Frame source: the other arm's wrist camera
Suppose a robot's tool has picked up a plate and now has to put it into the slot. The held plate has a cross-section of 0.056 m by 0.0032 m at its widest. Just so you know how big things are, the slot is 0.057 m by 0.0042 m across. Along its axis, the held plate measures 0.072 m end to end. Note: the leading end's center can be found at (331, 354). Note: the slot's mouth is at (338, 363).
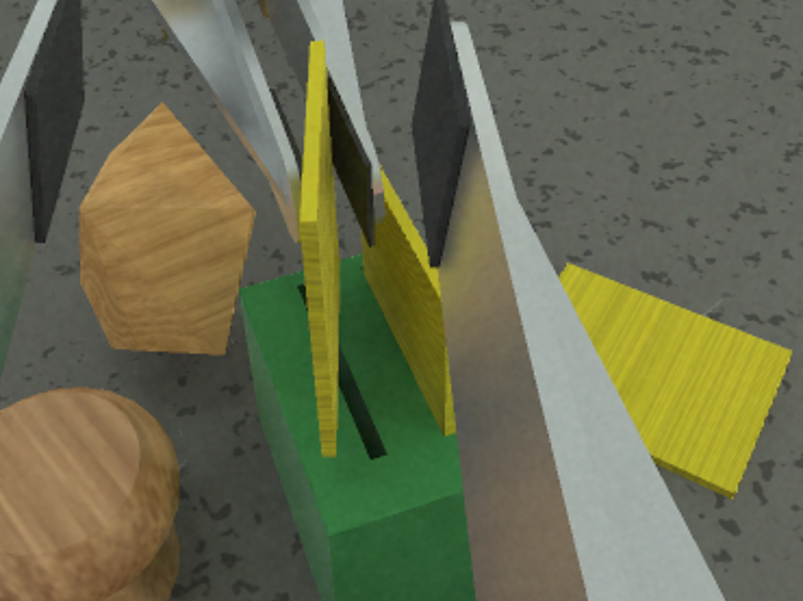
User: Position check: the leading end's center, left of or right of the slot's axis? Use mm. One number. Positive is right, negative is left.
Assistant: -1.5

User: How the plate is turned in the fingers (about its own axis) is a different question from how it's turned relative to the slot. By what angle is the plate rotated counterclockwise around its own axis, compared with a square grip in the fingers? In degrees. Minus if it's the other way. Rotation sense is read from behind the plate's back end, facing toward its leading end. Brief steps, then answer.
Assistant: Across its leading end, its midline runs from (325, 354) to (338, 354)
Square in the fingers, that would run from (325, 356) to (338, 353)
So it's rolled about 17° clockwise
Answer: -17

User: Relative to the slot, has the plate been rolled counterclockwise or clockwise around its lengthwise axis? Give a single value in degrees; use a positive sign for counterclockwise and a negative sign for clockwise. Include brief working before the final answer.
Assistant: Across its leading end, its midline runs from (325, 354) to (338, 354)
Matched to the slot, that would run from (325, 356) to (338, 352)
So it's rolled about 20° clockwise
Answer: -20

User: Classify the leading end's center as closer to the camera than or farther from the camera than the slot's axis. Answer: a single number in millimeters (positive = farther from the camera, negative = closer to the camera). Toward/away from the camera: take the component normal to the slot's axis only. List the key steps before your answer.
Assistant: Leading end at (331, 354), slot at (338, 363)
Gap along the axis ≈ 11.4 mm
Pushed straight in, it lands at (334, 384)
Its miss has a component of 20.2 px closer to the camera
Scale that way ≈ 3.3 px/mm
Offset = 20.2 / 3.3 = 6.1 mm
Answer: -6.1

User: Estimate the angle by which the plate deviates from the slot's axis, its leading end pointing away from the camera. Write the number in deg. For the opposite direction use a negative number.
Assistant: 0

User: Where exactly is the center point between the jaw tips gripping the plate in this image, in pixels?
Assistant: (341, 214)

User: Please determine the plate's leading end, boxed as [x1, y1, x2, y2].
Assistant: [322, 267, 339, 457]

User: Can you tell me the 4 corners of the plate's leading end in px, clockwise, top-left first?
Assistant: (327, 268), (339, 267), (336, 456), (322, 457)

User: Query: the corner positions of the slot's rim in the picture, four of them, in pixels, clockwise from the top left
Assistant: (296, 285), (311, 281), (387, 454), (370, 460)

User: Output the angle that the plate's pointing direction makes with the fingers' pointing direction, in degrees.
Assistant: 90 degrees
